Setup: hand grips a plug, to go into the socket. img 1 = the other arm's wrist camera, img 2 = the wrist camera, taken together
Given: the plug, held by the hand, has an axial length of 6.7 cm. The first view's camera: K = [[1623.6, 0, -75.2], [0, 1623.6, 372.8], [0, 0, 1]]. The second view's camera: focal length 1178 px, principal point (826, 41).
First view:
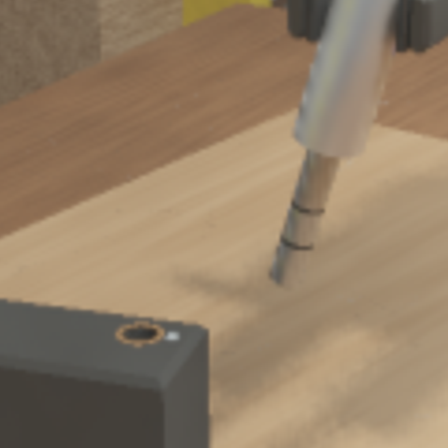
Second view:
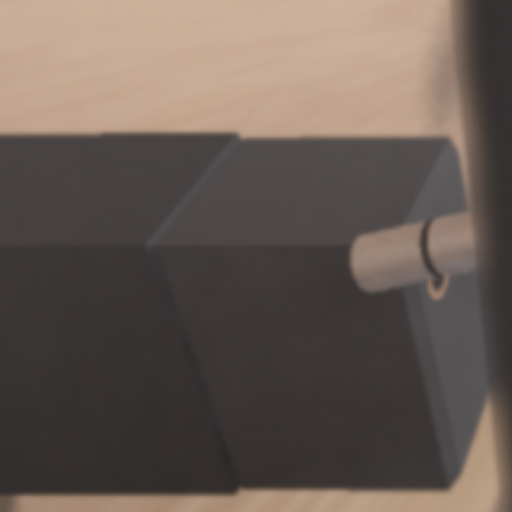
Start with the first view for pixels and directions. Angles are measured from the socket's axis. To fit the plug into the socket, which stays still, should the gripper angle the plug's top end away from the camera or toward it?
Angle the top end 4.2 degrees away from the camera.
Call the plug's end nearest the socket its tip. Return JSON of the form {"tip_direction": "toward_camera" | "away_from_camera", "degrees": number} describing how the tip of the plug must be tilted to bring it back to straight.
{"tip_direction": "toward_camera", "degrees": 4.2}
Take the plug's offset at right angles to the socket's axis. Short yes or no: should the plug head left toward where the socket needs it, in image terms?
Yes
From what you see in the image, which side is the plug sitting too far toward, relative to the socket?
The right
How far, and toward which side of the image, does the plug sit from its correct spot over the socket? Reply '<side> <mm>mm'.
right 26.7mm
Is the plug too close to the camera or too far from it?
Too far
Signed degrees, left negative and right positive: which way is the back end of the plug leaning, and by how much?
+14.4°
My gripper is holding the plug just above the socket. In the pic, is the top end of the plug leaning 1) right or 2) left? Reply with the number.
1
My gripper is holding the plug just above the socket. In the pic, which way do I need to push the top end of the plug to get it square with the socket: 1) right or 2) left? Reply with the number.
2
